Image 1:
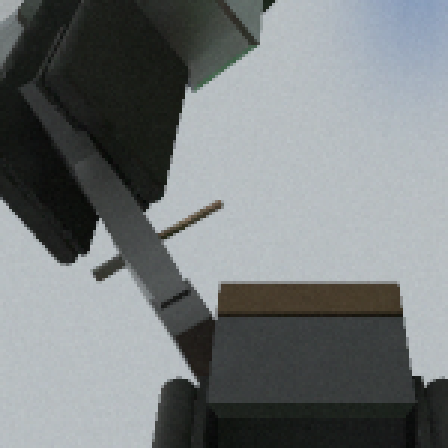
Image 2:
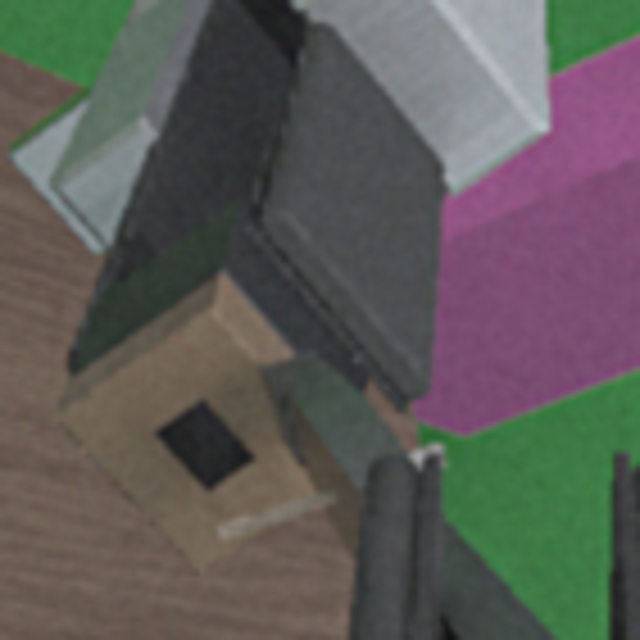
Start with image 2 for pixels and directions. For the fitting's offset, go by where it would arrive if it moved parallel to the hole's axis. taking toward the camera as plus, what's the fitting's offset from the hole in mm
+7.9 mm
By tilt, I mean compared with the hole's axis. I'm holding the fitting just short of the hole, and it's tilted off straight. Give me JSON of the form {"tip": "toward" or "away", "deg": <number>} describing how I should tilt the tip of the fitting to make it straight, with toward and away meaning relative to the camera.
{"tip": "toward", "deg": 15}
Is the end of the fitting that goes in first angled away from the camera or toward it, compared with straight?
away
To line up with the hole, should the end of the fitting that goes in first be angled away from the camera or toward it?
toward
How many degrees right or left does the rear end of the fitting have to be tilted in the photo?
12° left.
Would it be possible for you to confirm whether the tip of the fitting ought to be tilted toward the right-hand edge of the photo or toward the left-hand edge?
It ought to be tilted toward the right-hand edge.
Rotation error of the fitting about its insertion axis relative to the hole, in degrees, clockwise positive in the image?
+24
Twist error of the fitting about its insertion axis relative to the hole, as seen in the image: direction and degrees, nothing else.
clockwise 24°
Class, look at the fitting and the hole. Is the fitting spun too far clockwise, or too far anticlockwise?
clockwise
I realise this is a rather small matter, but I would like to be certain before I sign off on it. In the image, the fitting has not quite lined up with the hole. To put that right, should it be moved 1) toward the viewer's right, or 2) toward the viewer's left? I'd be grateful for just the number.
2
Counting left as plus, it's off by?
-6.2 mm
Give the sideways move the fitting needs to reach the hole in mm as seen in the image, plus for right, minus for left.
-6.2 mm
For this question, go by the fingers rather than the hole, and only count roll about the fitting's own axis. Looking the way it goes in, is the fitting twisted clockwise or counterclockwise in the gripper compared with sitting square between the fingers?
It's twisted counterclockwise in the gripper.
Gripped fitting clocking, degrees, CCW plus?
+15°
